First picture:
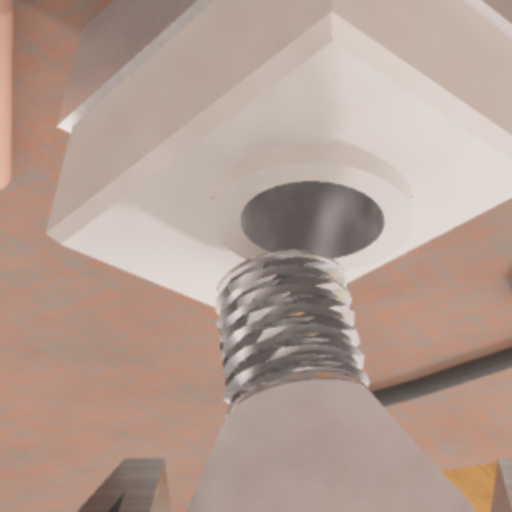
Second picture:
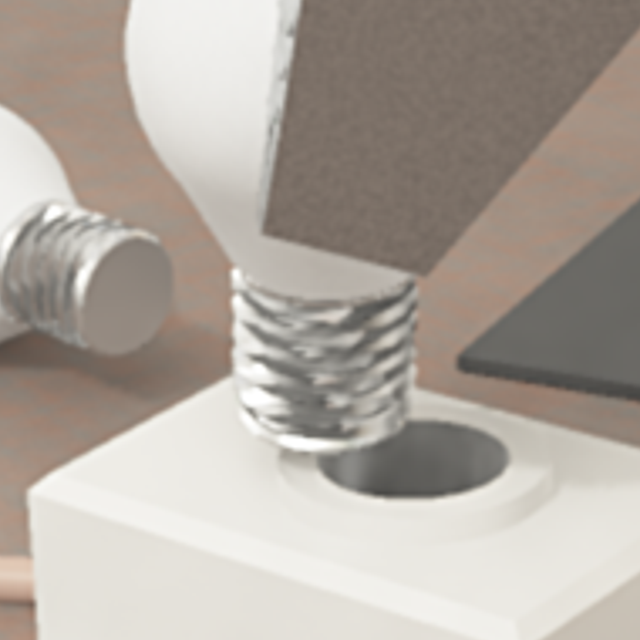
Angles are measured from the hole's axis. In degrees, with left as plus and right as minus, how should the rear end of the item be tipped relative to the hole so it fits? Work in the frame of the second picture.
+2.4°

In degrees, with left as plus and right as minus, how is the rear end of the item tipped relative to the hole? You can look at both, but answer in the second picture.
-2.4°

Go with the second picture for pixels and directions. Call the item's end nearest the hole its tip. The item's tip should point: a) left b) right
b

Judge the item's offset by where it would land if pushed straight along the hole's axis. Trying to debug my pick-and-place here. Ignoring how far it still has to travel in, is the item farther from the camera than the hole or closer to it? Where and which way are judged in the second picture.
Farther

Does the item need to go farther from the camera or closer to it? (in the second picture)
Closer to the camera, by 3 mm.

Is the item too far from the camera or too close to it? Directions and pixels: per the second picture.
Too far from the camera, by 3 mm.

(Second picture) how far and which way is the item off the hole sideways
8 mm left

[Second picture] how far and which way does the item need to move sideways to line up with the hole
8 mm right

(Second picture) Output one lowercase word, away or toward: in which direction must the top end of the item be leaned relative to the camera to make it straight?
away
